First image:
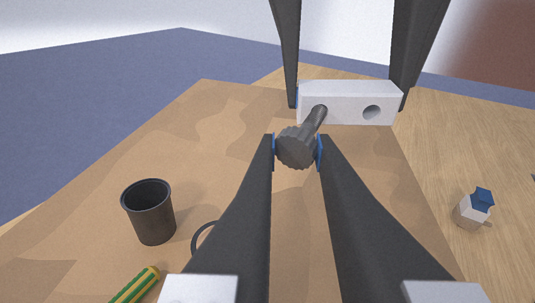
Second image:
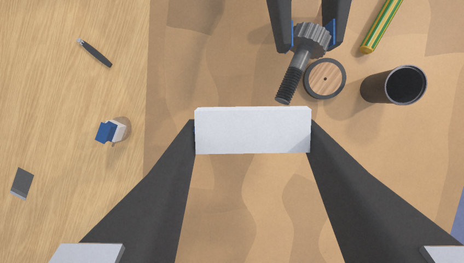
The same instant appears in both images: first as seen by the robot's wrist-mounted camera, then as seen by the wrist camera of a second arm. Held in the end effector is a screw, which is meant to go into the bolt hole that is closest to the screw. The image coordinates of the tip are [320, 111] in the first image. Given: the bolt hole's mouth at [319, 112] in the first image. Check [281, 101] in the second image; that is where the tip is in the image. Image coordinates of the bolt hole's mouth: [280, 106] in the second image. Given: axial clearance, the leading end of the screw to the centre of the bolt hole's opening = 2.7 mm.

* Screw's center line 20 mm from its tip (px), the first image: [308, 128]
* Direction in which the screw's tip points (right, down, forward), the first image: [0.48, -0.62, 0.63]
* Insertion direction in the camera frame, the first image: [0.07, -0.59, 0.81]
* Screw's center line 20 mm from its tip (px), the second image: [295, 71]
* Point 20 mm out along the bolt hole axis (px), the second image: [281, 72]
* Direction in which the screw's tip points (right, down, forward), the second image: [-0.41, 0.91, -0.01]
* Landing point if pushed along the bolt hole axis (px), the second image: [281, 106]
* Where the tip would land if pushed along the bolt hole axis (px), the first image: [319, 109]

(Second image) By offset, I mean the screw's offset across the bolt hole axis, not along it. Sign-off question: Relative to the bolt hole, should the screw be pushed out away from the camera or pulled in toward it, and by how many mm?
Out away from the camera, 2.0 mm

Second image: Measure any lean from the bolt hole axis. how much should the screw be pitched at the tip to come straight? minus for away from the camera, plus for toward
-14°

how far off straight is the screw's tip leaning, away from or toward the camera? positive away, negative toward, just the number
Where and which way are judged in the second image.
-14°
